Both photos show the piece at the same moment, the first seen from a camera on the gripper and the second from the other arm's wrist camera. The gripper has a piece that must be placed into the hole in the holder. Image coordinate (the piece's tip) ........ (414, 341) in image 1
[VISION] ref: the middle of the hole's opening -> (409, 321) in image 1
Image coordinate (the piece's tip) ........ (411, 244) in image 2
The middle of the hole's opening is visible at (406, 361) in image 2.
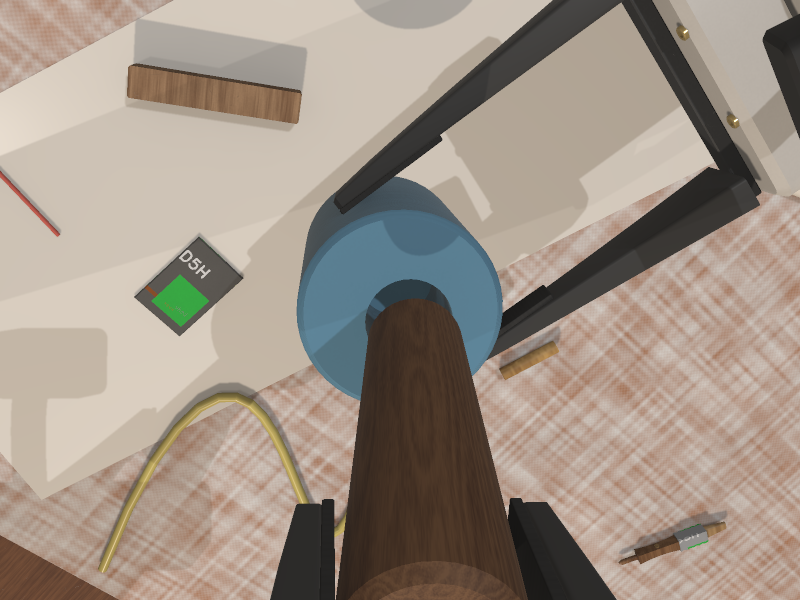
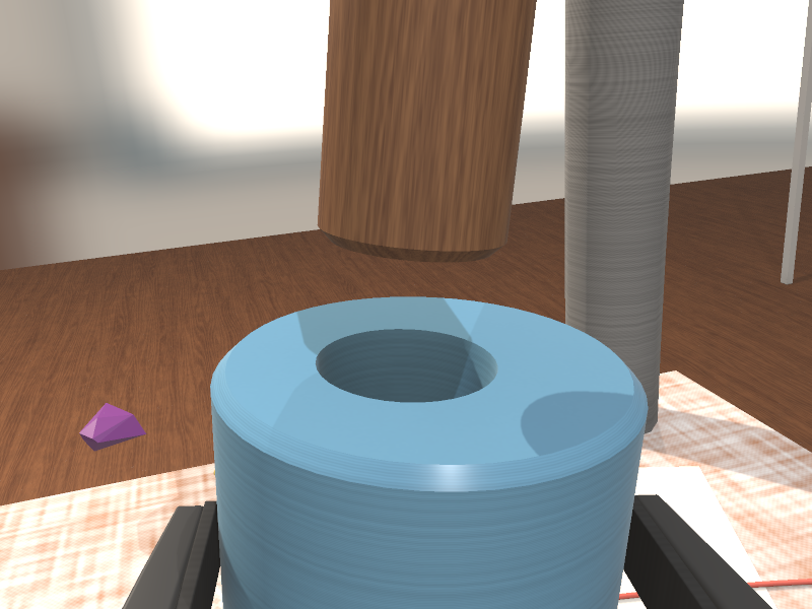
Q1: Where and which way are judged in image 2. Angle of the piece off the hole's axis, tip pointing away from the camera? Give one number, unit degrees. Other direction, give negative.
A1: -4
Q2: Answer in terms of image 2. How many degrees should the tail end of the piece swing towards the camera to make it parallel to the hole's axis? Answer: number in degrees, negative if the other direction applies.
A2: 4
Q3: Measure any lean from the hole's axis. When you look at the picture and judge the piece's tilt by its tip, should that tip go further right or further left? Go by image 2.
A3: The tip should go further right.
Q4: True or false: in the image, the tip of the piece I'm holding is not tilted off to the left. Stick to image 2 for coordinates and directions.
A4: False
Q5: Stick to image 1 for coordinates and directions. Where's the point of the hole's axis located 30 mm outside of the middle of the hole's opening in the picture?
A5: (419, 354)
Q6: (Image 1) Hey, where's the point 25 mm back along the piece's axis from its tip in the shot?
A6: (416, 372)
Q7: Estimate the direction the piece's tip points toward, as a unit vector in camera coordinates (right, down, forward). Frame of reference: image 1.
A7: [0.00, -0.28, 0.96]
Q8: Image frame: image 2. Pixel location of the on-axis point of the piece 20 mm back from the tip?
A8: (423, 108)
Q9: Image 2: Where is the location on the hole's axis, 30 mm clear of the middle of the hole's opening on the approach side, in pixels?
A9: (413, 173)
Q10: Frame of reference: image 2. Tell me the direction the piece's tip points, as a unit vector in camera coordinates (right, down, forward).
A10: [-0.09, 0.96, 0.26]
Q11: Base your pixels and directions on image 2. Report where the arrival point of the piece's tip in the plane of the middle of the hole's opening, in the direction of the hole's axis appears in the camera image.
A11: (407, 361)
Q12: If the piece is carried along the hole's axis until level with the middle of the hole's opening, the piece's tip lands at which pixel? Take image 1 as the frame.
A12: (408, 321)
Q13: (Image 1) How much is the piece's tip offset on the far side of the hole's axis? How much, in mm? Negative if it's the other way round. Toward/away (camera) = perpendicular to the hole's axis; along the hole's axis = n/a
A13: 0
